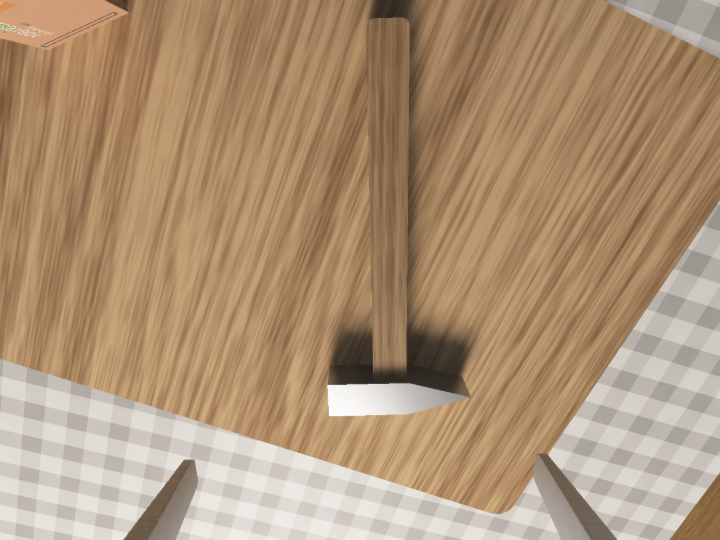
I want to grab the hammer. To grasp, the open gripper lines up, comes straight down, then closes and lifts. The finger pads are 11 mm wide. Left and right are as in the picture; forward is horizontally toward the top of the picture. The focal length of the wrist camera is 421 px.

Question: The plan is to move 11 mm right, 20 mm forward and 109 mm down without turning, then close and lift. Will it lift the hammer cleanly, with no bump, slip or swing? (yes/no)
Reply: yes
